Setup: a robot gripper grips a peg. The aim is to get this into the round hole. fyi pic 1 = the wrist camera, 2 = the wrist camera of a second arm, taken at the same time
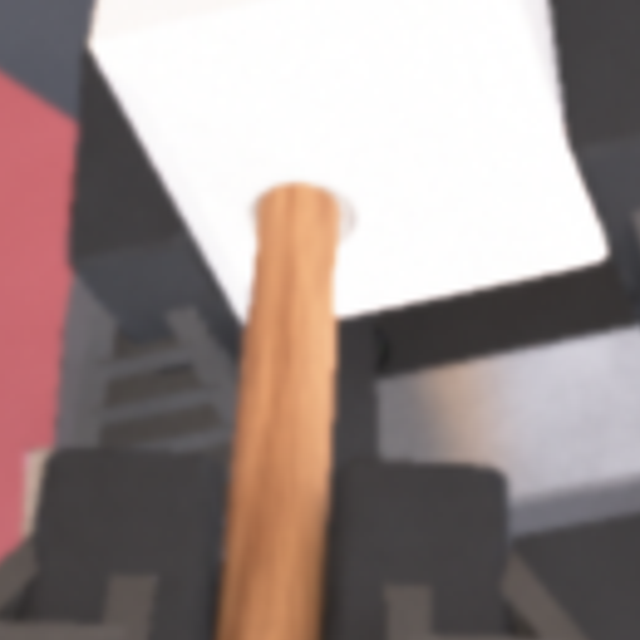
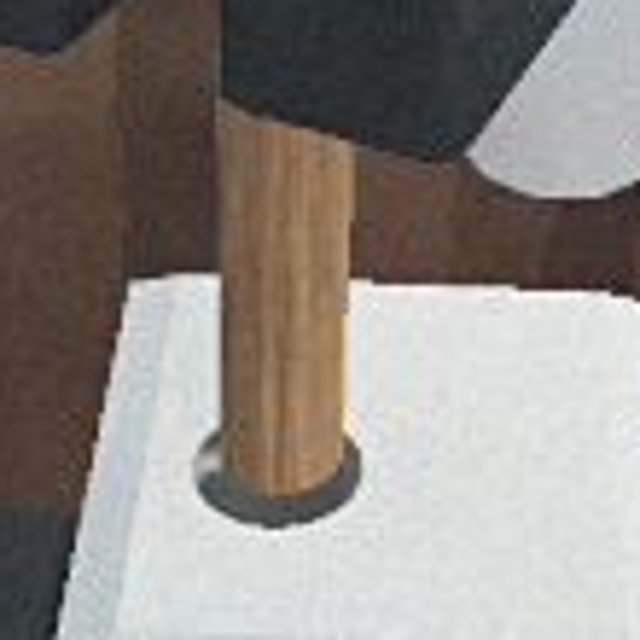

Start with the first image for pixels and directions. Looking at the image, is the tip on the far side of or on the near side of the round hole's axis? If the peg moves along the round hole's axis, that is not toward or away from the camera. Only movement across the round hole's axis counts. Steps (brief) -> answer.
The first image: tip at (298, 211), round hole at (302, 218)
The second image: tip at (280, 450), round hole at (277, 467)
Let g be the gap along the axis, d the offset away from the first image's camera, and s the offset to the right in the first image
s ≈ -0.2 mm
In the first image it looks -0.4 mm out along the axis: 0.72 g + 0.69 d = -0.4
In the second image it looks 0.6 mm out along the axis: 0.74 g - 0.61 d - 0.29 s = 0.6
Solving: g = 0.1 mm, d = -0.7 mm
Answer: Near side
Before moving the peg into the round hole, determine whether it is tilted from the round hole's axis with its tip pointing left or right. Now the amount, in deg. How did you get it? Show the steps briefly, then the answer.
Tip at (298, 211)
20 mm back along its center line: (277, 506)
If it were straight, that would be at (279, 506)
The difference has a component of 2.5 px left
At about 20.35 px/mm, that's 2.5 / 20.35 = 0.1 mm
Its back end leans asin(0.1 / 20) = 0° that way
Answer: 0 deg
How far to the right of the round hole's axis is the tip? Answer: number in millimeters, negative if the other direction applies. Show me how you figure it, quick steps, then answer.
Tip at (298, 211), round hole at (302, 218)
Gap along the axis ≈ 0.2 mm
Pushed straight in, it lands at (298, 209)
Its miss has a component of 3.9 px left
Scale that way ≈ 17.4 px/mm
Offset = 3.9 / 17.4 = 0.2 mm
Answer: -0.2
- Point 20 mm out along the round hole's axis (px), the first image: (284, 513)
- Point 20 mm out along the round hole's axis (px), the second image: (286, 25)
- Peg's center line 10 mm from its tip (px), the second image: (283, 242)
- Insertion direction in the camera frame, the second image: [-0.07, 0.87, 0.49]
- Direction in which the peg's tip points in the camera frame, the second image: [-0.06, 0.87, 0.48]
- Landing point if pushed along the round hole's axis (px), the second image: (280, 454)
